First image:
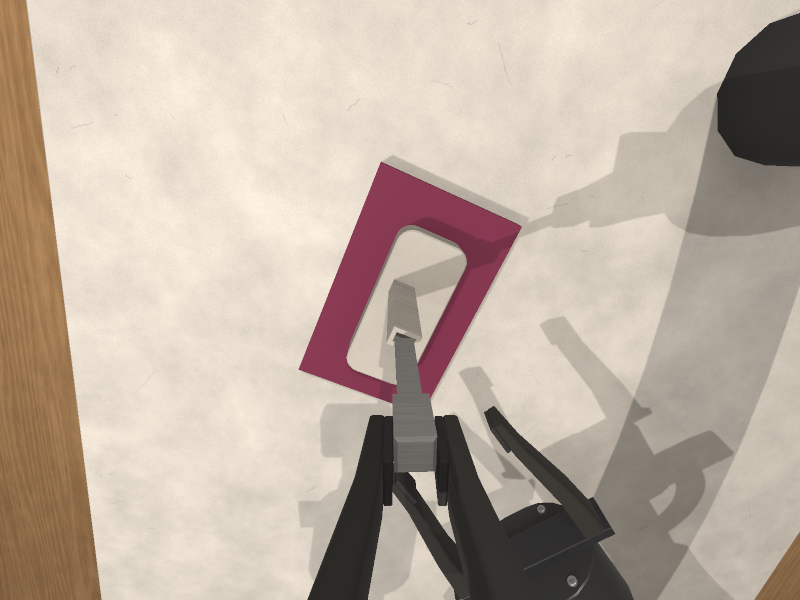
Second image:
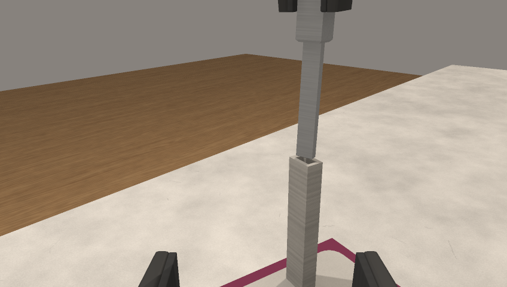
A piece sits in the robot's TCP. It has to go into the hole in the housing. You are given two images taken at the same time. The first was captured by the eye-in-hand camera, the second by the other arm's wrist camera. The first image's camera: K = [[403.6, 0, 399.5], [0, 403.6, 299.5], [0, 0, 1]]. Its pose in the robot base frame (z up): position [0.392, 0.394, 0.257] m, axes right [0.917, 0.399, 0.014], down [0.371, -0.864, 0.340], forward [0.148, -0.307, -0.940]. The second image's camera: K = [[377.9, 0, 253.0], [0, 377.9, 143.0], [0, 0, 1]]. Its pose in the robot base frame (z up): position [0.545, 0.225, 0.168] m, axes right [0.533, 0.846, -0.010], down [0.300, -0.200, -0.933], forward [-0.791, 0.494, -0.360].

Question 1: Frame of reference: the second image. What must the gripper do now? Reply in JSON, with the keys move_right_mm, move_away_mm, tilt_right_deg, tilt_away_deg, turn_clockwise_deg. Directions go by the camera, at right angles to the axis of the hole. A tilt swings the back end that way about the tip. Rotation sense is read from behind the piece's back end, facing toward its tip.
{"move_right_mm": 0.1, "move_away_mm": -0.2, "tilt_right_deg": -2, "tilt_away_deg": -1, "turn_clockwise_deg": 24}
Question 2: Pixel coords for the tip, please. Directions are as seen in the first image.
(403, 341)
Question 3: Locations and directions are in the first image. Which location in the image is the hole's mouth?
(404, 340)
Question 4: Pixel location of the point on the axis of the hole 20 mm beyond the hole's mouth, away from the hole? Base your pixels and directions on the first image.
(405, 363)
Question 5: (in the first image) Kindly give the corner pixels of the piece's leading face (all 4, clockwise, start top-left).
(394, 337), (413, 337), (413, 344), (394, 345)
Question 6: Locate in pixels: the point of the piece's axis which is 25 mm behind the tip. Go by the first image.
(406, 369)
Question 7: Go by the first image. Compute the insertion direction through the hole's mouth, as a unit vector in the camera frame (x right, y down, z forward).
[-0.01, -0.34, 0.94]
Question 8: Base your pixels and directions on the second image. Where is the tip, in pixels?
(305, 156)
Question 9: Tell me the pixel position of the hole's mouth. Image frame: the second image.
(305, 159)
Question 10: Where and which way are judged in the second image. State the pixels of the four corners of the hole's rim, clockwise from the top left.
(295, 157), (303, 155), (316, 161), (308, 163)
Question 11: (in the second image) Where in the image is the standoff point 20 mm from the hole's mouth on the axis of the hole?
(307, 116)
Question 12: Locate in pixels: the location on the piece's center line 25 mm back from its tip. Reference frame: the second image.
(309, 101)
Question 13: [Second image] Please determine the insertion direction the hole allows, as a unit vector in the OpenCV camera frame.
[0.01, 0.93, 0.36]
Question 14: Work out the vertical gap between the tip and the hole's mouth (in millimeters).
1.3 mm
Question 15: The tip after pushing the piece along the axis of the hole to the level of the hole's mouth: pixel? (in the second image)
(305, 159)
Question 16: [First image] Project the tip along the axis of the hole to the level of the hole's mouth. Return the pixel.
(403, 340)
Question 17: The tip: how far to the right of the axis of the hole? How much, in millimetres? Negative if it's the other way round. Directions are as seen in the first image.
-0.2
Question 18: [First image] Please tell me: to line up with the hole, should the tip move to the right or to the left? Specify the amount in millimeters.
right, 0.2 mm
